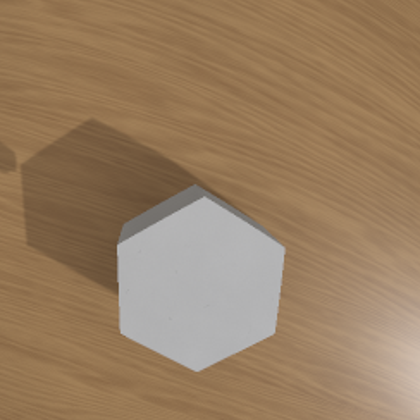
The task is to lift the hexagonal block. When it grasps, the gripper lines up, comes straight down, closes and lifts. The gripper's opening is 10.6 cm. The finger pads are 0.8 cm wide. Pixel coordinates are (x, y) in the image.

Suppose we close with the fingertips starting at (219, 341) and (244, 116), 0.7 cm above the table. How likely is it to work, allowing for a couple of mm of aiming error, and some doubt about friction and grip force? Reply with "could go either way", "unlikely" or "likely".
could go either way
